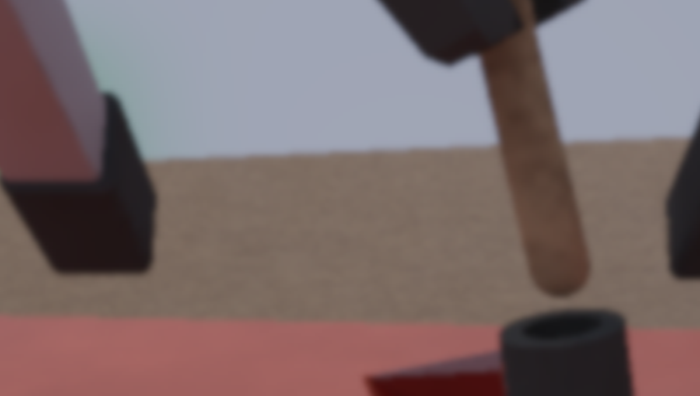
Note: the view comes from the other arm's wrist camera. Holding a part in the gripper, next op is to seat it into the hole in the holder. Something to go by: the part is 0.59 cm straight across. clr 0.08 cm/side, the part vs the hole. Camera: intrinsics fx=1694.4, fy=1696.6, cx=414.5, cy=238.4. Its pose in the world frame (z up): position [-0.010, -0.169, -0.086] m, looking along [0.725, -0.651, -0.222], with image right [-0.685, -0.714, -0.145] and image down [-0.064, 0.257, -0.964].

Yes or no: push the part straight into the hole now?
No. Swing the part's tail end 6° to the right and 9° toward the viewer, pivoting on its tip. Move the part 0.8 mm to the left and 2.3 mm toward the viewer. Then guide it straight in.
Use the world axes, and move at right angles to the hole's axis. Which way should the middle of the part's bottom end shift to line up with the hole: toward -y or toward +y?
+y
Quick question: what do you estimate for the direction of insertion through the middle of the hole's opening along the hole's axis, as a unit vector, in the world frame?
[0.00, 0.00, -1.00]
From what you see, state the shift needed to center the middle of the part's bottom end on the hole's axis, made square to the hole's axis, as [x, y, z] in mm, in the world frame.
[-0.9, 2.2, 0.0]
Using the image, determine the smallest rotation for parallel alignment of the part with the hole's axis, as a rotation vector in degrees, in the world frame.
[-3, -10, 0]
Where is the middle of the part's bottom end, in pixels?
[566, 296]
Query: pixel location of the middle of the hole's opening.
[561, 326]
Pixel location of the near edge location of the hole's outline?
[563, 338]
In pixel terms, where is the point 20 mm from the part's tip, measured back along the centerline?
[517, 87]
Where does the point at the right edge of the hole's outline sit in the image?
[601, 321]
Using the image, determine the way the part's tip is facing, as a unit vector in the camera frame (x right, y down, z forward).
[0.23, 0.97, 0.06]
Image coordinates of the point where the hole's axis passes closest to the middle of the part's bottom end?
[558, 304]
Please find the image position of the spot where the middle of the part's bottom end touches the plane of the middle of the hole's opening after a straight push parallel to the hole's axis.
[569, 318]
